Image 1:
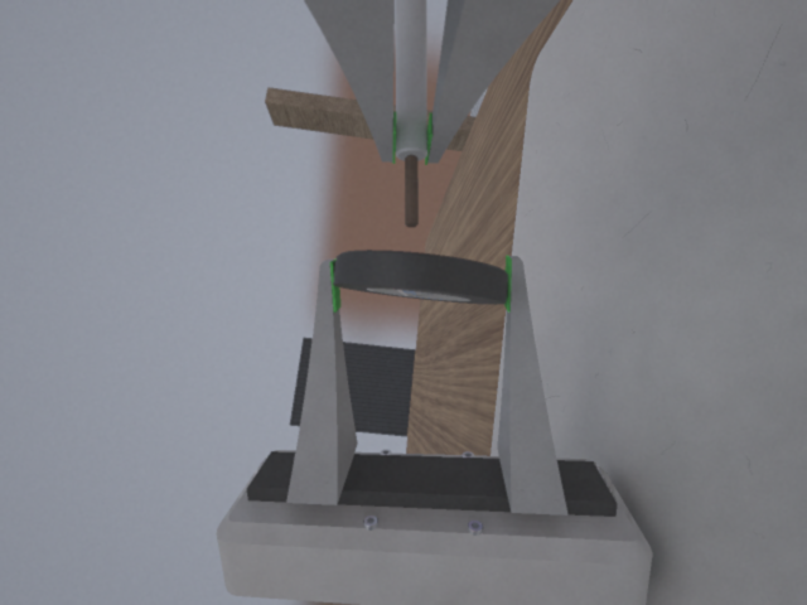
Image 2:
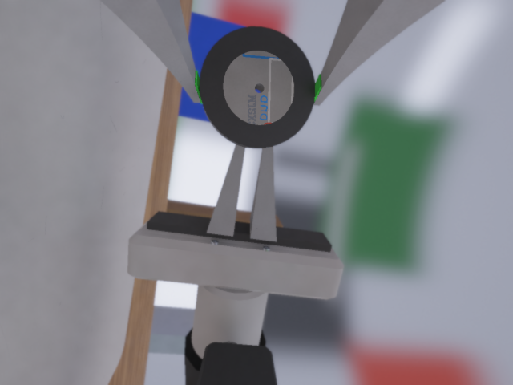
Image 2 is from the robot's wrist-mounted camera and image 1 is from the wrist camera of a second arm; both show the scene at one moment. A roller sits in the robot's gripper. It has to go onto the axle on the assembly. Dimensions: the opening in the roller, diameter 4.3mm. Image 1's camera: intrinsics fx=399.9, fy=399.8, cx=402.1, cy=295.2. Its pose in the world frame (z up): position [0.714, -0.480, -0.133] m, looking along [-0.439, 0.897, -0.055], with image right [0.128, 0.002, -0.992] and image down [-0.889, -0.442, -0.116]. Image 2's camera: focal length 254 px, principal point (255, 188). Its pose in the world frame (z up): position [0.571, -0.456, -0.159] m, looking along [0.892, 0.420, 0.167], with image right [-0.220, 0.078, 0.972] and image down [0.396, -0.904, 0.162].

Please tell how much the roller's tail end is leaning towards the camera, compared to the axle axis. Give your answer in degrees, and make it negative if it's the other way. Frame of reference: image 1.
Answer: 0
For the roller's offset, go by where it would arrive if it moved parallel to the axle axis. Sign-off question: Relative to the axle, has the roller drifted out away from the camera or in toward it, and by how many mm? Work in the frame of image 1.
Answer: Out away from the camera, 10 mm
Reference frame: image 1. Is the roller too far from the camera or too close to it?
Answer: Too far from the camera, by 10 mm.
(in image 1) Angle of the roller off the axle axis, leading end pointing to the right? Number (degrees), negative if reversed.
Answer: 6
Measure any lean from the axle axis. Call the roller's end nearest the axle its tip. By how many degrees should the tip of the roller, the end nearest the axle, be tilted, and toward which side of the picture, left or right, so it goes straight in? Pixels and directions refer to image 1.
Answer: 6° to the left
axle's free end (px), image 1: (411, 226)
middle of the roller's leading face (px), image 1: (421, 266)
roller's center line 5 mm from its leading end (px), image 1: (419, 281)
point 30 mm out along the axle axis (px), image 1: (411, 326)
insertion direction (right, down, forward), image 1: [0.00, -1.00, 0.06]
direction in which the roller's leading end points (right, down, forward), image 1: [0.11, -0.99, 0.05]
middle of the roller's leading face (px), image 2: (256, 93)
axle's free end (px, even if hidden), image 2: (259, 119)
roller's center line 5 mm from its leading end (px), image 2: (257, 91)
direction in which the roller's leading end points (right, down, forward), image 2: [-0.15, -0.09, 0.98]
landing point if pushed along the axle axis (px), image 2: (255, 99)
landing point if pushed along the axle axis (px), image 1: (421, 233)
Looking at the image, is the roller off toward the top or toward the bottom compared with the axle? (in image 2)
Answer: It's off toward the top of the image.
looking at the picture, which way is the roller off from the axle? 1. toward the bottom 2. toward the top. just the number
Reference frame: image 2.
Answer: 2
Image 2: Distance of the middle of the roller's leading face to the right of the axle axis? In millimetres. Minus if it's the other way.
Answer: -2
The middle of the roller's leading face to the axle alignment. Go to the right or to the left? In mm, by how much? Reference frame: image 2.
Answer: right, 2 mm
